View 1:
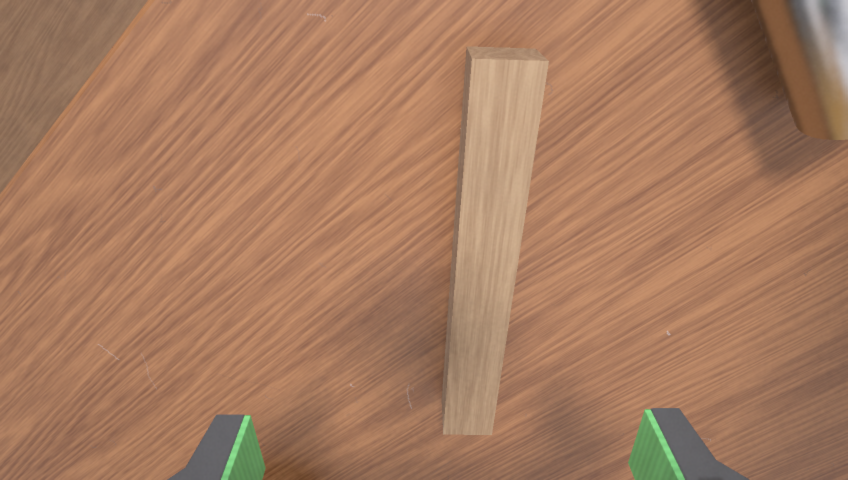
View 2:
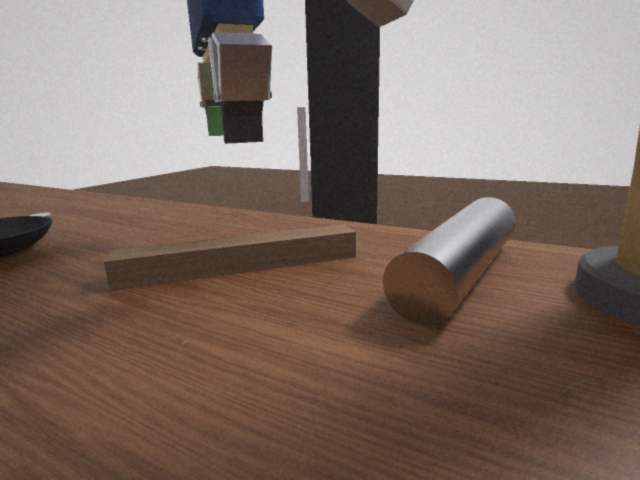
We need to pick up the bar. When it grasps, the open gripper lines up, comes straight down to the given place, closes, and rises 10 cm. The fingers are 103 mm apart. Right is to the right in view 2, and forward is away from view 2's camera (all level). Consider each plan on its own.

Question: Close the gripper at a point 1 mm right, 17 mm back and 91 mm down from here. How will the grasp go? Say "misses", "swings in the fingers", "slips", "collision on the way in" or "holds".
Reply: holds

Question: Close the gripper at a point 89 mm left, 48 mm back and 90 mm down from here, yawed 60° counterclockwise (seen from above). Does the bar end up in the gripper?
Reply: No

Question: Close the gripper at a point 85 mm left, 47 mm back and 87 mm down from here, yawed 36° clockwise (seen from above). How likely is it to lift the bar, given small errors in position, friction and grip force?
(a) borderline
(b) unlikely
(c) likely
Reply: b

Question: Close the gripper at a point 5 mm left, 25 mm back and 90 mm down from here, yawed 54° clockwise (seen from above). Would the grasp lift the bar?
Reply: Yes.
